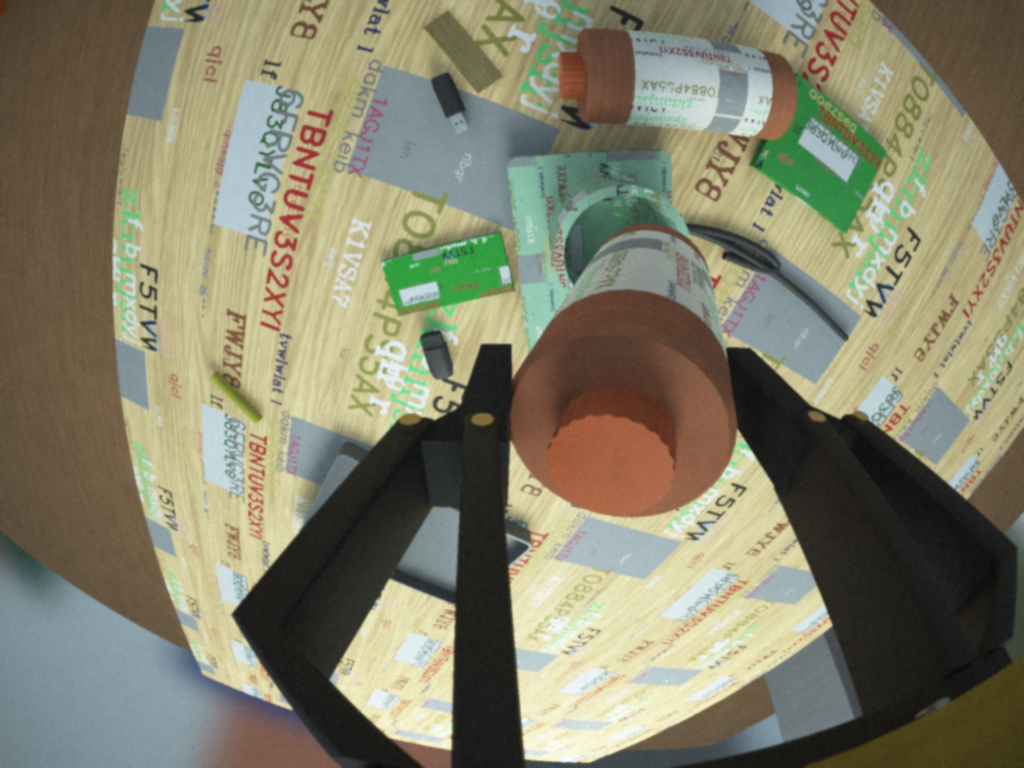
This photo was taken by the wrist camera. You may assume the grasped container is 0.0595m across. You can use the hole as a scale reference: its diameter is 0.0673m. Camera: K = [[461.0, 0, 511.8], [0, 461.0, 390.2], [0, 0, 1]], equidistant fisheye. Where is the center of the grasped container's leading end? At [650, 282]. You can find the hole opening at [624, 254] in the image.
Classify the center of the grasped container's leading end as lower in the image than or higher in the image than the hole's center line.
Lower
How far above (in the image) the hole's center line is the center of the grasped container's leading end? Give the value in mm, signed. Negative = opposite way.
-4.2
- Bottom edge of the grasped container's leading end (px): [643, 334]
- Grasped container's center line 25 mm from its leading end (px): [646, 299]
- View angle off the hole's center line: 19 degrees
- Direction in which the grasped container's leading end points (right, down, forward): [0.32, -0.50, 0.80]
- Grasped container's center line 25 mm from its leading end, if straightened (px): [664, 301]
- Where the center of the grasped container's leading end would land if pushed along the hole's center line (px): [634, 262]
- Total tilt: 18 degrees
